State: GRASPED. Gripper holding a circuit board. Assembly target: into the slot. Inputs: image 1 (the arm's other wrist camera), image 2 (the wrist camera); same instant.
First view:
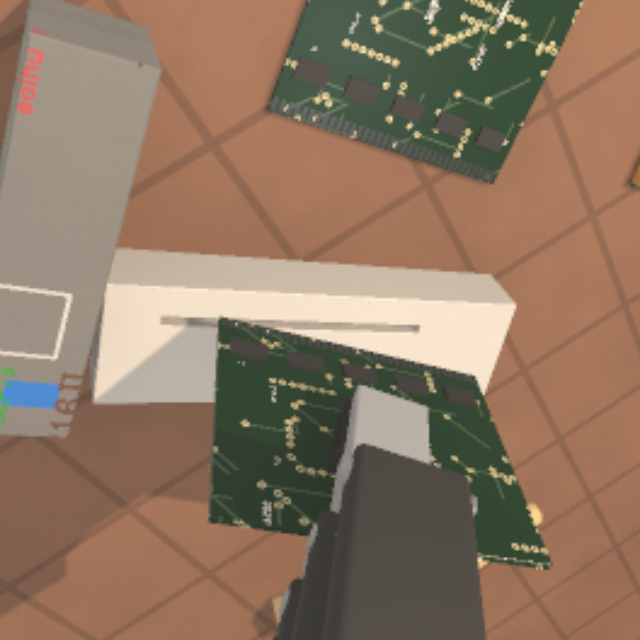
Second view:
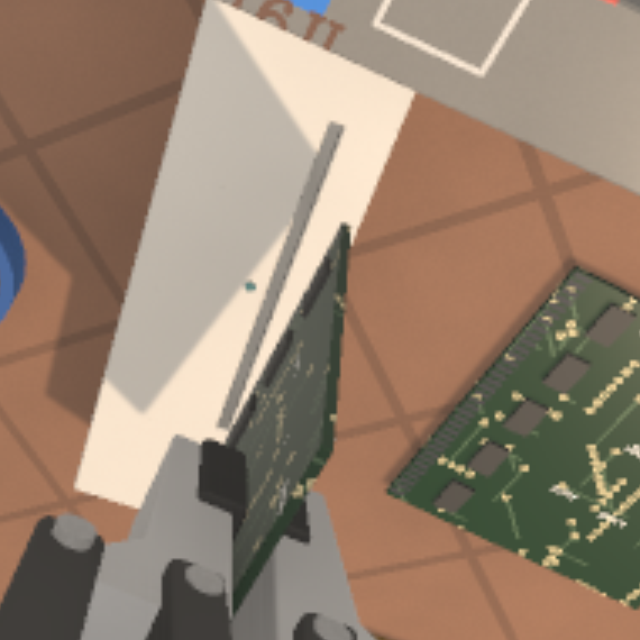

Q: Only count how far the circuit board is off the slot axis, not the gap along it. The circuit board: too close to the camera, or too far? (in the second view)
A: Too far
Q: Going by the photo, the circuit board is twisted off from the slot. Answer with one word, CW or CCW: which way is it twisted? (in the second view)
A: CW
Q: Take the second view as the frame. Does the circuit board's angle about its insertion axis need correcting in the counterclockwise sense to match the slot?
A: Yes.
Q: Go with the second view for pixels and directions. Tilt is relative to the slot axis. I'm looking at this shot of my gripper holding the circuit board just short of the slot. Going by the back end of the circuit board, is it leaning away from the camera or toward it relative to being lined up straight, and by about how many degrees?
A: Toward the camera, 10.3°
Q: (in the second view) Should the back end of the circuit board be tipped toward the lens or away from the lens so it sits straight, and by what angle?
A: Away from the lens, 10.3°
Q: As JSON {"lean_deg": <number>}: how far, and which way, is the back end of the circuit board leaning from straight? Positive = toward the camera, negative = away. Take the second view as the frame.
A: {"lean_deg": 10.3}
